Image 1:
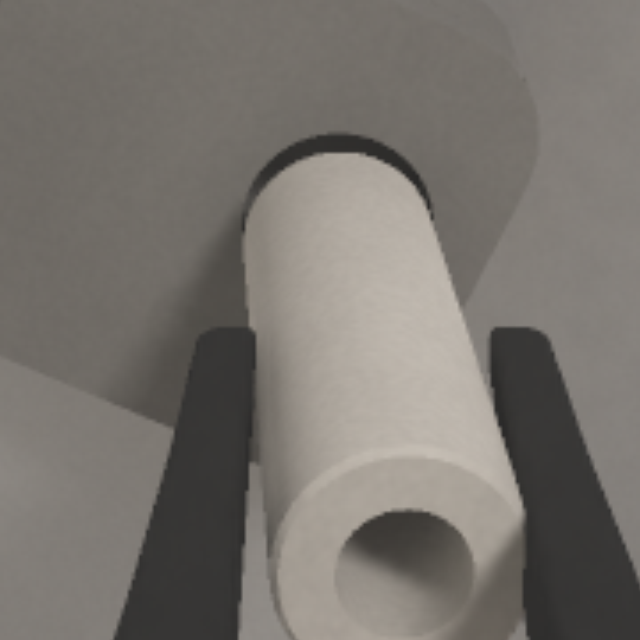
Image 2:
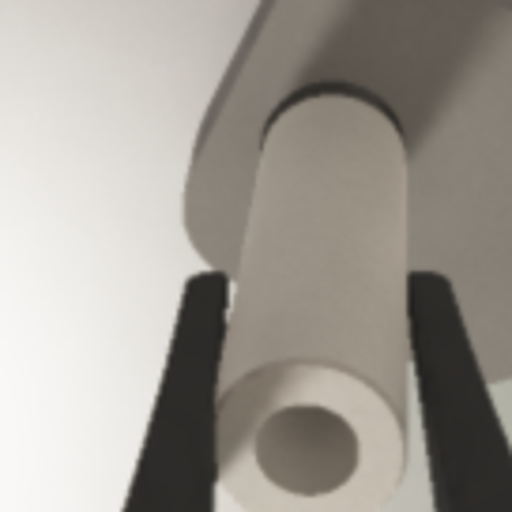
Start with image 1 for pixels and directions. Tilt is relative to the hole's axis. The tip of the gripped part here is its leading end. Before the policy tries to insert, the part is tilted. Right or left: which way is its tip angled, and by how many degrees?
Left, 2 degrees
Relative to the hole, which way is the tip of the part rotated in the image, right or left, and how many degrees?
Left, 2 degrees
